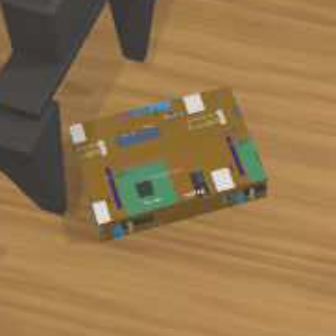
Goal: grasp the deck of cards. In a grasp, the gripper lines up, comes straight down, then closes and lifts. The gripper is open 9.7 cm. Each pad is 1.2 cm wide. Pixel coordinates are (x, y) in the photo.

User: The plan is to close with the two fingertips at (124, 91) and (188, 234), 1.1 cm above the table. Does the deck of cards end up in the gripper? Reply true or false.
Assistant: true
